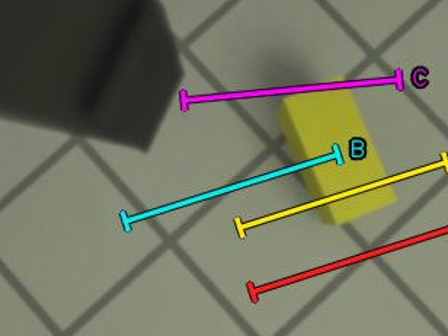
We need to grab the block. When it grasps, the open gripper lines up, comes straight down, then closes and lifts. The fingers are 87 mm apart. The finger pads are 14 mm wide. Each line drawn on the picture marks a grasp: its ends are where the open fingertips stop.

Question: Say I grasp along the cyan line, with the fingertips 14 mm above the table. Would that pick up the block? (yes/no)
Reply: no
